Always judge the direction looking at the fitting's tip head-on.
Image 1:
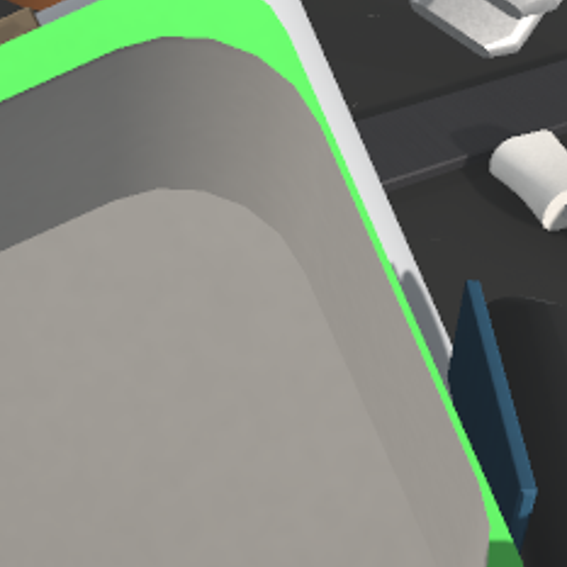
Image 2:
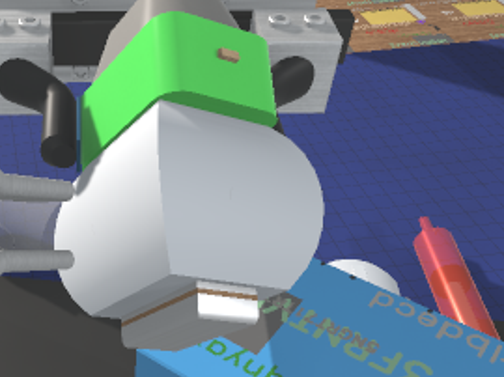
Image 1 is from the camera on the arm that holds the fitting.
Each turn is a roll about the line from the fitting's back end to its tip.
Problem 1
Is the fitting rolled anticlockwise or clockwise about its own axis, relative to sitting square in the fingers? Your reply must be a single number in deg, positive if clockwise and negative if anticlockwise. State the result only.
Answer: +26
